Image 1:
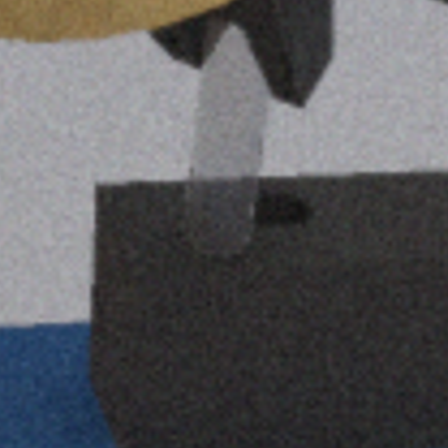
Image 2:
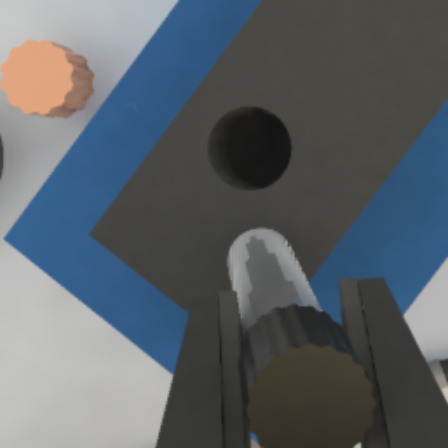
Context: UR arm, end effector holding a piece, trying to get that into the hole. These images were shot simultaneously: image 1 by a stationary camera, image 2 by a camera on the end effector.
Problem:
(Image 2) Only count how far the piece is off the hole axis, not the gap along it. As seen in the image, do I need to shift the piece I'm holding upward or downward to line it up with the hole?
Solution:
upward
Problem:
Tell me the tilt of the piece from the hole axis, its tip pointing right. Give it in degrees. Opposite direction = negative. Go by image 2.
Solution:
-10.3
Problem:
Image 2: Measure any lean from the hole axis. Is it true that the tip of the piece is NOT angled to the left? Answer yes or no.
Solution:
no
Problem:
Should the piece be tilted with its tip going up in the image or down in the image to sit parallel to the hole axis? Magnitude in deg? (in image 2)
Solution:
Down, 9.3 degrees
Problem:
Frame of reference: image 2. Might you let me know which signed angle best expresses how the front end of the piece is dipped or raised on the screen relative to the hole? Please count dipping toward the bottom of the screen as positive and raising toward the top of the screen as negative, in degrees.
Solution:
-9.3°
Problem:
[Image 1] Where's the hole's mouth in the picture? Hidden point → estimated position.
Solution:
x=274, y=208
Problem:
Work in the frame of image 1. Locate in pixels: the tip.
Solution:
x=216, y=237
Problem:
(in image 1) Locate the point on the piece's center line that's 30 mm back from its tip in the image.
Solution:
x=239, y=54
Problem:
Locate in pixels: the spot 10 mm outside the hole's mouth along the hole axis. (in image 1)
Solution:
x=279, y=143
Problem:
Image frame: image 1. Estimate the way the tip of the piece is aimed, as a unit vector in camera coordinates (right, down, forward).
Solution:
[-0.15, 0.75, 0.65]
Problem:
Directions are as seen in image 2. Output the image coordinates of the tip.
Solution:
x=260, y=259
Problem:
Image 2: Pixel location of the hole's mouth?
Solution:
x=249, y=148
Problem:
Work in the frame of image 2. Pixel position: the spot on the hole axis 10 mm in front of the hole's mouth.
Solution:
x=241, y=147
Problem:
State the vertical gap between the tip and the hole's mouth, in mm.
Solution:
1.1 mm
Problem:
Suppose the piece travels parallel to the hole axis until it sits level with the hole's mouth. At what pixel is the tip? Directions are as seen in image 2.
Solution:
x=260, y=258
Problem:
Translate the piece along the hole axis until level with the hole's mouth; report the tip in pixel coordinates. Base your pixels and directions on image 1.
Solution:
x=215, y=244
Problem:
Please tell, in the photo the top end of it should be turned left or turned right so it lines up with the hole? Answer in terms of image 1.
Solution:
left
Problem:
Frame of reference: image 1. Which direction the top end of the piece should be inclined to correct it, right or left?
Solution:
It should be inclined to the left.
